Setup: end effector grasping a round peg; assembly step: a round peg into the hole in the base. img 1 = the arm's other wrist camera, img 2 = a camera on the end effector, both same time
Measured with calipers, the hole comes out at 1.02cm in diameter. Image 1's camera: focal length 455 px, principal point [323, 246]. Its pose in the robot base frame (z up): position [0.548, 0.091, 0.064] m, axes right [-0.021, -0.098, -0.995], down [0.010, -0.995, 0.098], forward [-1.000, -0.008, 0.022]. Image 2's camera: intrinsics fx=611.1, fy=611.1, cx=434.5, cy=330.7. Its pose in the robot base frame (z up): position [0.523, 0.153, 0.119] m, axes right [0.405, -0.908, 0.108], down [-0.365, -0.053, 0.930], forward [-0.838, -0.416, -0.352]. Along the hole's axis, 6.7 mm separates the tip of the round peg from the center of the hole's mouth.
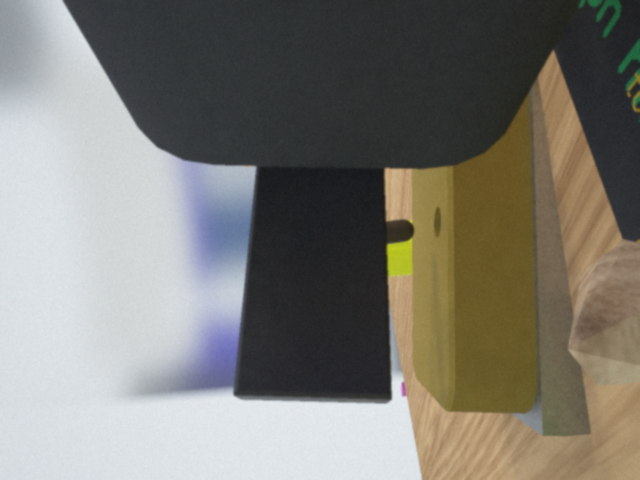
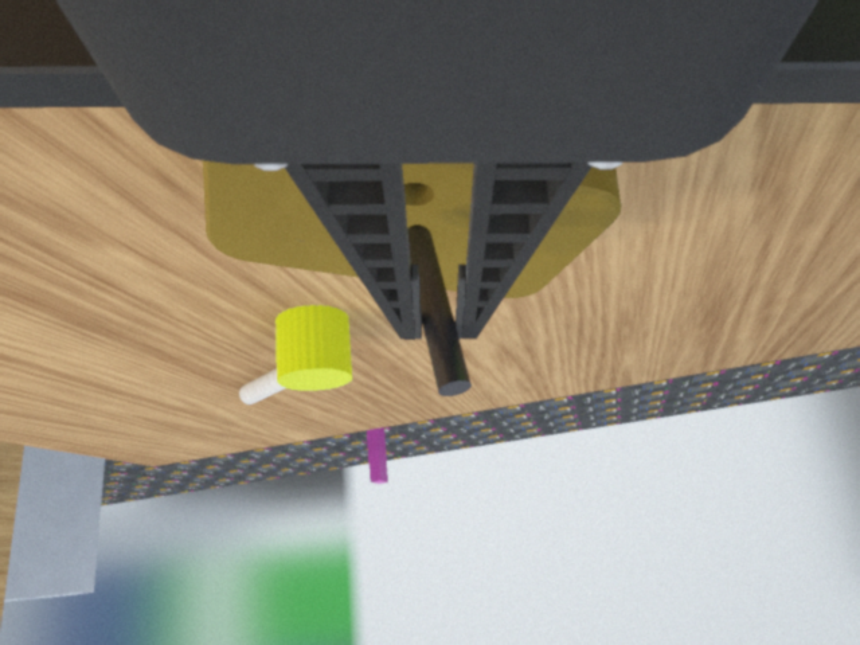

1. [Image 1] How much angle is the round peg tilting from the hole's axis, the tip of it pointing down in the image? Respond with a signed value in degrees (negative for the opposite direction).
-7.5

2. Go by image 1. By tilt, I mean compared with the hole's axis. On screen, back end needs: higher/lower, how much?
Higher, 7.5°

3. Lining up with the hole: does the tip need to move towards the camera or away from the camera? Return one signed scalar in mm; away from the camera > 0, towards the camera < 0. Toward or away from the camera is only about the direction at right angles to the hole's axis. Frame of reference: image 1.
-5

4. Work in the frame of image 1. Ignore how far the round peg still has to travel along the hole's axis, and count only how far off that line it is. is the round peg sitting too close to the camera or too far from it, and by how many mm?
too far from the camera, 5 mm

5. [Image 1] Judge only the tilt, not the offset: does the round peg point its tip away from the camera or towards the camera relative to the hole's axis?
away

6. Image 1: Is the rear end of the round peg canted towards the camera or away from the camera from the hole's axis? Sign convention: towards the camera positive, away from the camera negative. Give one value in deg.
+11.8

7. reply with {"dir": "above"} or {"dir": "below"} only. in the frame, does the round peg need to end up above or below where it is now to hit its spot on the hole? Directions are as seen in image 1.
{"dir": "above"}

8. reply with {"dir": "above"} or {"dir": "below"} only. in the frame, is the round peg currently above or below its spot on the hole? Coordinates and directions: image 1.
{"dir": "below"}
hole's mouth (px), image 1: [437, 222]
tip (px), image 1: [413, 229]
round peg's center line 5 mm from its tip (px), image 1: [399, 231]
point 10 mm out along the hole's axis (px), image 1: [406, 222]
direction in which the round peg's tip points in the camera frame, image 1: [0.98, -0.13, 0.16]
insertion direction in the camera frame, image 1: [1.00, 0.01, -0.03]
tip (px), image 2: [414, 228]
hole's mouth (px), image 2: [414, 194]
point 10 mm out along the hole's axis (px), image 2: [414, 227]
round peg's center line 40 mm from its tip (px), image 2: [447, 360]
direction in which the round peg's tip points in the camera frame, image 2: [-0.21, -0.85, 0.49]
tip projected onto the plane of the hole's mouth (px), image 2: [415, 206]
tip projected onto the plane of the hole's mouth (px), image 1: [434, 229]

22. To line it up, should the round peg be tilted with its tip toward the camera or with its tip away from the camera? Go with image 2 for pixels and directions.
Tilt it 7.7° with its tip toward the camera.
